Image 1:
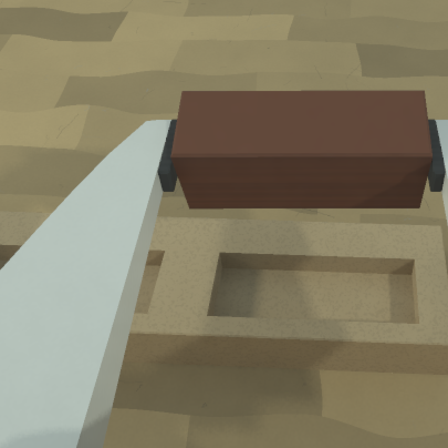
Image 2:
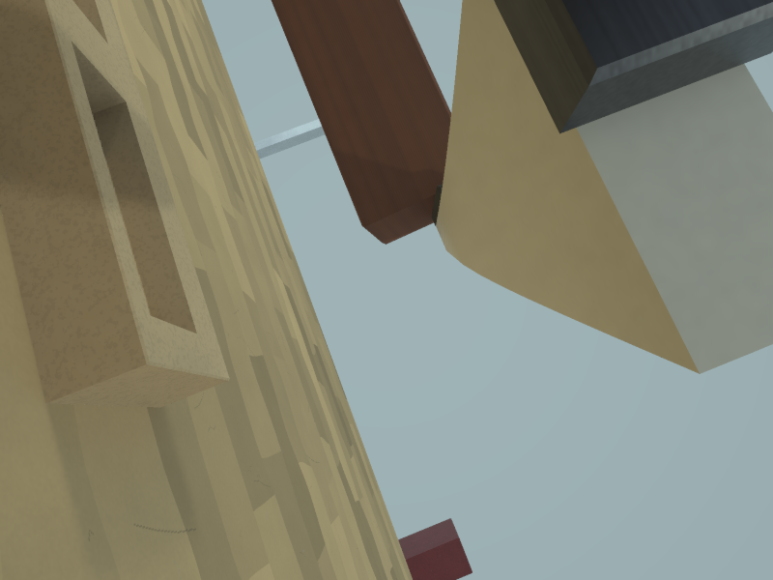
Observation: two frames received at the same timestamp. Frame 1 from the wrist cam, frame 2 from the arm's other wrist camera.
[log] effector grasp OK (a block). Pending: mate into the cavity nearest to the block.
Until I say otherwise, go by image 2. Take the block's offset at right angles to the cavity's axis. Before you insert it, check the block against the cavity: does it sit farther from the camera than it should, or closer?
Farther
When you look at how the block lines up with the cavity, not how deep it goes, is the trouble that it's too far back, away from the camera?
Yes
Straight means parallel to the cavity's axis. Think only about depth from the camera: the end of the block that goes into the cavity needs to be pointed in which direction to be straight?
Toward the camera
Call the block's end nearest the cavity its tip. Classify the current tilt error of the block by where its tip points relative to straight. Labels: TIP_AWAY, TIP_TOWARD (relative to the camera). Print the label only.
TIP_AWAY
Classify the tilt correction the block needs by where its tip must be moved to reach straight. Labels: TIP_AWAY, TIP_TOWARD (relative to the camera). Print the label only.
TIP_TOWARD
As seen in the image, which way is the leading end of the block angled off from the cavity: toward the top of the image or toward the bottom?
bottom
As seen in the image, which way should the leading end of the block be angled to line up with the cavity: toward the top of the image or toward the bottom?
top
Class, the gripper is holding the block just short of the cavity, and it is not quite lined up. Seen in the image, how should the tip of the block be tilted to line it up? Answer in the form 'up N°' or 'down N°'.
up 5.8°
